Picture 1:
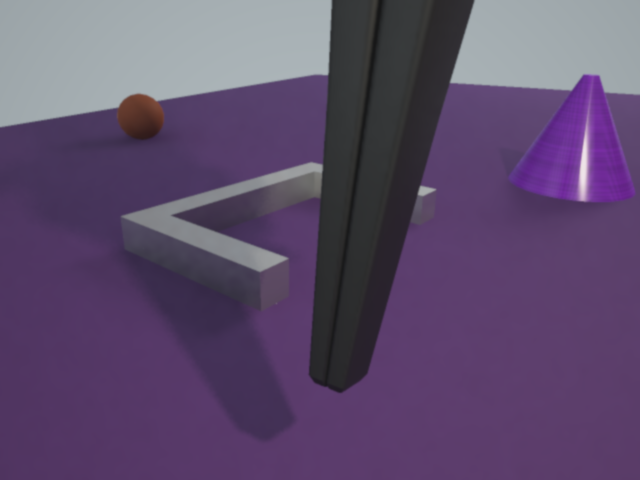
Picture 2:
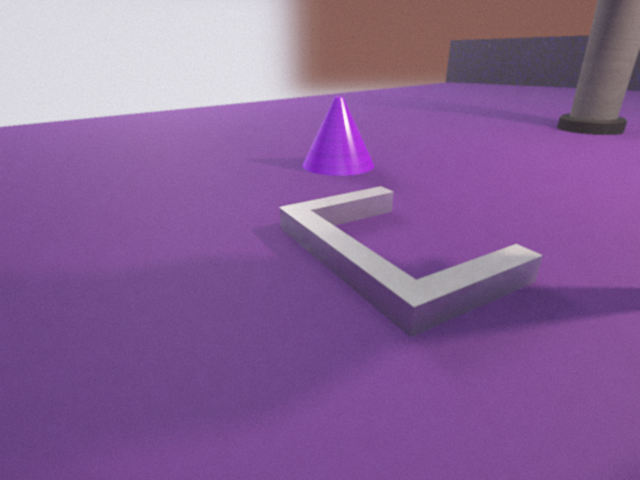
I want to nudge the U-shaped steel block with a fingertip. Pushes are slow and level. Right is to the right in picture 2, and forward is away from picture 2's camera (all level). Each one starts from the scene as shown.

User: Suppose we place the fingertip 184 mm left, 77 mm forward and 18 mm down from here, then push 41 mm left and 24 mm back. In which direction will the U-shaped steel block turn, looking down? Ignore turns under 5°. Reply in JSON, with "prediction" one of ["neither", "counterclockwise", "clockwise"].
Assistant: {"prediction": "counterclockwise"}

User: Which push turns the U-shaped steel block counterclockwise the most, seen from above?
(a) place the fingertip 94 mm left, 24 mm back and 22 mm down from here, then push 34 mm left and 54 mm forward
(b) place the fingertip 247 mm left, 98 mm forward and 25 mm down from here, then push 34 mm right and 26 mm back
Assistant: (a)

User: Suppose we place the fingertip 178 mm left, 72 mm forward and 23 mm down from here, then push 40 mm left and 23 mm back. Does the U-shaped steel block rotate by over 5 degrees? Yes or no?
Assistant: Yes

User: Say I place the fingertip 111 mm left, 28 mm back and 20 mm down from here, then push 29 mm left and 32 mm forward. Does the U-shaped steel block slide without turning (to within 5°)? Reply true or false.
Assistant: true

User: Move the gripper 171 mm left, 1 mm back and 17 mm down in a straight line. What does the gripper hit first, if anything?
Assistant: The U-shaped steel block

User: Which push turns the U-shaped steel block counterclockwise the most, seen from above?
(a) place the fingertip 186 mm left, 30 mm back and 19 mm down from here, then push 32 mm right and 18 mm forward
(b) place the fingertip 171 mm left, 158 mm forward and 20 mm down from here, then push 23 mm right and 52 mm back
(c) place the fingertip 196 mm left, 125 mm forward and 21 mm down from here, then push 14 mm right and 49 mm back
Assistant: (a)

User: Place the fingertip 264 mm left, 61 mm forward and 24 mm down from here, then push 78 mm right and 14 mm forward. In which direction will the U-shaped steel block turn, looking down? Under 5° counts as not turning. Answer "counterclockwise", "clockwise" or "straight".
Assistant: clockwise

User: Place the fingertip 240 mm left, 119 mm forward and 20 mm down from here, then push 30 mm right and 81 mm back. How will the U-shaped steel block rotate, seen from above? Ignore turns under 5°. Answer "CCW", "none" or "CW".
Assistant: CCW

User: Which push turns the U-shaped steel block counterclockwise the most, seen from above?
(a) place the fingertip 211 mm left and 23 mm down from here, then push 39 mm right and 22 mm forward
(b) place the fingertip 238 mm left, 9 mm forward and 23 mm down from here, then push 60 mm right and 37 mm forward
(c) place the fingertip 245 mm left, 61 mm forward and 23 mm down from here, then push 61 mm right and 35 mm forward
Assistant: (a)

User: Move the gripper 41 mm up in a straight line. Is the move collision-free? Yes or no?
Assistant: Yes

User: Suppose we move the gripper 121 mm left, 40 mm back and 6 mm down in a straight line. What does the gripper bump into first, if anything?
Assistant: Nothing

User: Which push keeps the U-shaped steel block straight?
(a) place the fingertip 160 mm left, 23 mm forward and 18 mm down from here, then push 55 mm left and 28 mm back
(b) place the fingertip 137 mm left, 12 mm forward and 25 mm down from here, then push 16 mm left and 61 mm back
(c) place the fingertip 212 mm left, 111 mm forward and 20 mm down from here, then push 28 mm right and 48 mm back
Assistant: (c)
